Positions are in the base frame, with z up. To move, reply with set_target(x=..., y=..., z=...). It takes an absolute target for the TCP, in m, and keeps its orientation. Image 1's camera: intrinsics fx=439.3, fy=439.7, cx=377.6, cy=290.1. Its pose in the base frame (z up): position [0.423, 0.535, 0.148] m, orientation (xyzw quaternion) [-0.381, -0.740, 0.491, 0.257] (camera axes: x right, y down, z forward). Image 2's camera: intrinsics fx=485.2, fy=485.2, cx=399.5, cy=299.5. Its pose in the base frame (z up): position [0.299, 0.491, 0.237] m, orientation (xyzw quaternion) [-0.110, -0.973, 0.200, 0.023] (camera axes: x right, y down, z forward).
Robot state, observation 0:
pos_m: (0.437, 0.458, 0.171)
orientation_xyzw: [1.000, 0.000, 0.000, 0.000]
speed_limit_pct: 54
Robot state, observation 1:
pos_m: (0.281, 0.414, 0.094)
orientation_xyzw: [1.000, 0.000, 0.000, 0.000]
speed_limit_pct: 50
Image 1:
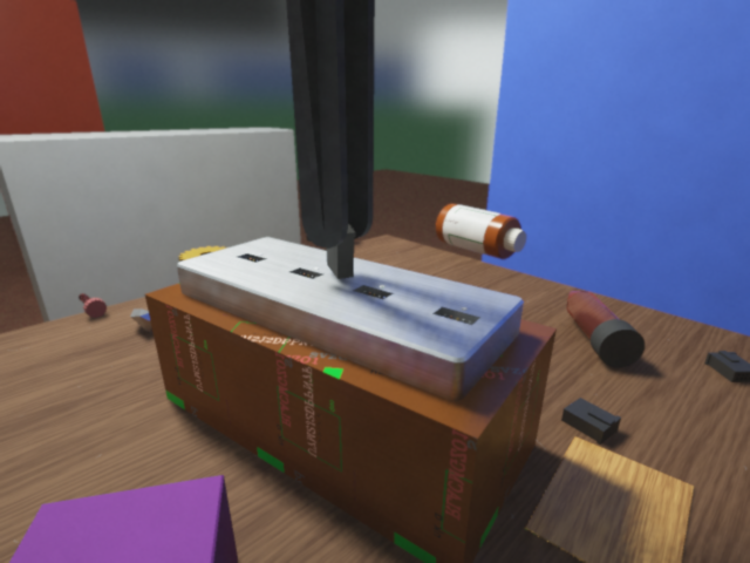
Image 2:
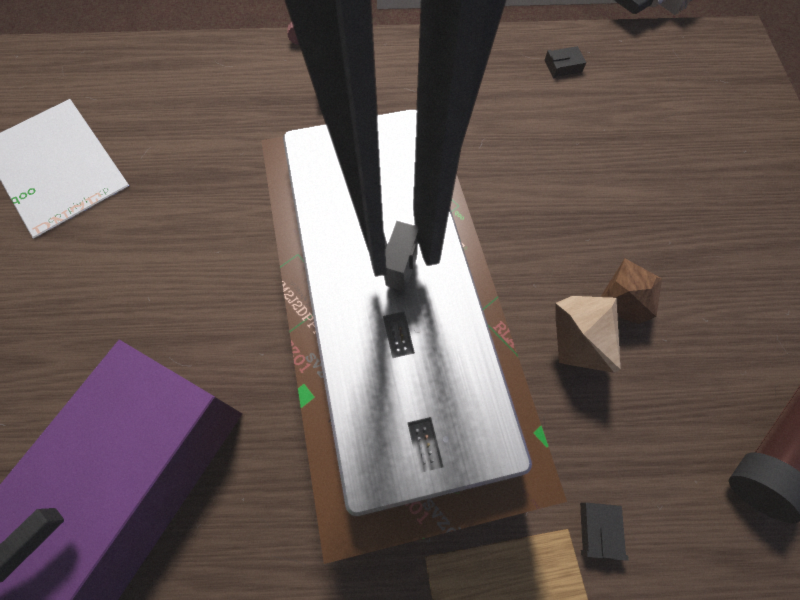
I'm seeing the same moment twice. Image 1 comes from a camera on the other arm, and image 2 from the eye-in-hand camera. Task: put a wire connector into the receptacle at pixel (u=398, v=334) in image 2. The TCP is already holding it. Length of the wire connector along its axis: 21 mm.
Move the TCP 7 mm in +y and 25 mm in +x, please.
set_target(x=0.306, y=0.421, z=0.094)

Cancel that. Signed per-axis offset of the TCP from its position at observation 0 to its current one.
(-0.156, -0.044, -0.077)

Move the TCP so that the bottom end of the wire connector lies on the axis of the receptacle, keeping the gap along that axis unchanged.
set_target(x=0.288, y=0.437, z=0.094)
